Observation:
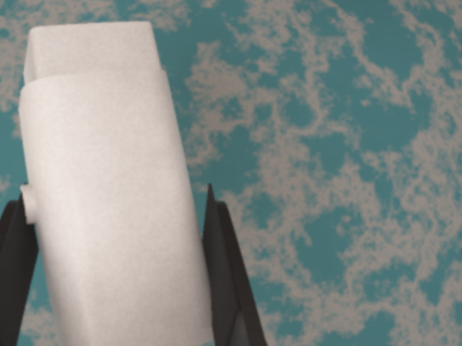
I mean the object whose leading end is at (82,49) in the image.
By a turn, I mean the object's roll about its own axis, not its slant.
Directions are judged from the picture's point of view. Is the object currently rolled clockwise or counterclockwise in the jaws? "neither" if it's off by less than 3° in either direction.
Clockwise
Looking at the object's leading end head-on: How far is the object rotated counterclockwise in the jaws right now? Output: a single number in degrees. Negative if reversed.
17
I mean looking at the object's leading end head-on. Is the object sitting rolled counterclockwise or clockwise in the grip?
Counterclockwise
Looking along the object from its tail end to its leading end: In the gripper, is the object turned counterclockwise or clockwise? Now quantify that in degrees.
17° clockwise
